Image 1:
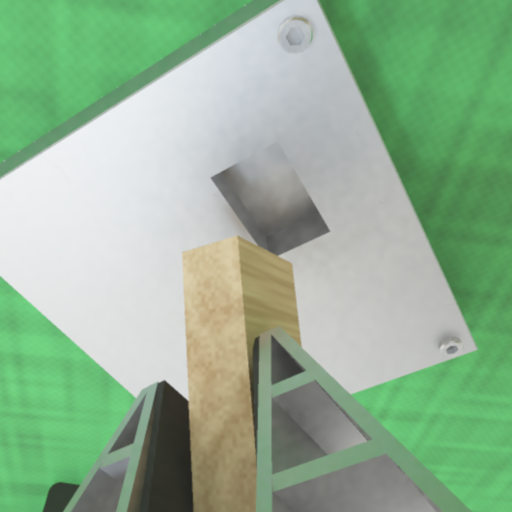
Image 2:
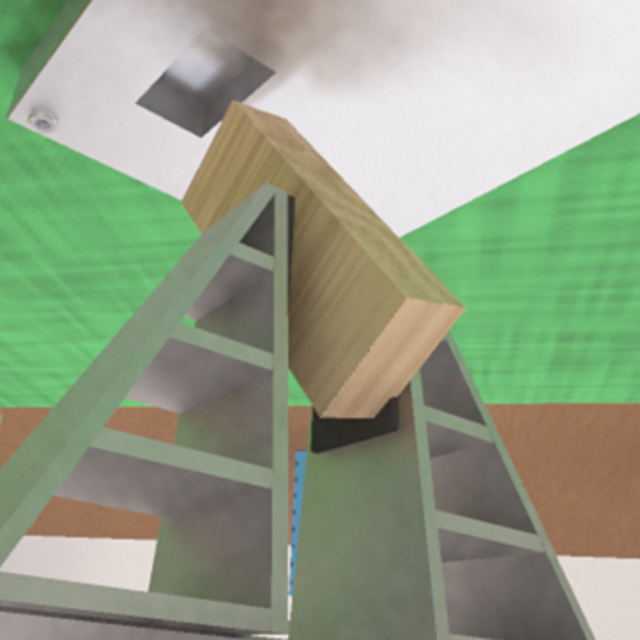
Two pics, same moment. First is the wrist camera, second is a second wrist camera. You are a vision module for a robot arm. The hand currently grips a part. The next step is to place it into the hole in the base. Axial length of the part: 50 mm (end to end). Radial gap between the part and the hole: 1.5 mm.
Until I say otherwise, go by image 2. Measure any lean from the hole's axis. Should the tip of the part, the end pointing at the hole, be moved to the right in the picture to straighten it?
Yes
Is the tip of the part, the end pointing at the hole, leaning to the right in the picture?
No
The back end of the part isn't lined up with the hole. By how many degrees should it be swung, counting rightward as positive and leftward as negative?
-27°
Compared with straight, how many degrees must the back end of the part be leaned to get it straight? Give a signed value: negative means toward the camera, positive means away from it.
+22°
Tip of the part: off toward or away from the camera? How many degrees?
Away, 22°
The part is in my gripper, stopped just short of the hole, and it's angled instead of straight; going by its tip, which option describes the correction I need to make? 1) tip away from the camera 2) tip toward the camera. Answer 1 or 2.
2
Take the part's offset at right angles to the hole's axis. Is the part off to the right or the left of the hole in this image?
The right
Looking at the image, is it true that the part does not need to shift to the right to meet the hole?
Yes
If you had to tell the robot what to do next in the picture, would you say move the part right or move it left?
I'd say move it left.
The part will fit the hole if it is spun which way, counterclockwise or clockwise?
clockwise
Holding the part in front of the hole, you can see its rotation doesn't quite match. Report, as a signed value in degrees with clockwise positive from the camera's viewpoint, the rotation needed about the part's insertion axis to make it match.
+3 degrees
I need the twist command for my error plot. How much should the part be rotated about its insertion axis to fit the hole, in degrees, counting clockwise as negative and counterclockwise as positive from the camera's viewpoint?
-3°
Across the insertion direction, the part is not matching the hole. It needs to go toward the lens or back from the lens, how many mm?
Toward the lens, 4 mm.
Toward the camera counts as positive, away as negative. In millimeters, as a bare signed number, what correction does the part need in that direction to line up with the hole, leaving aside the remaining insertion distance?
4
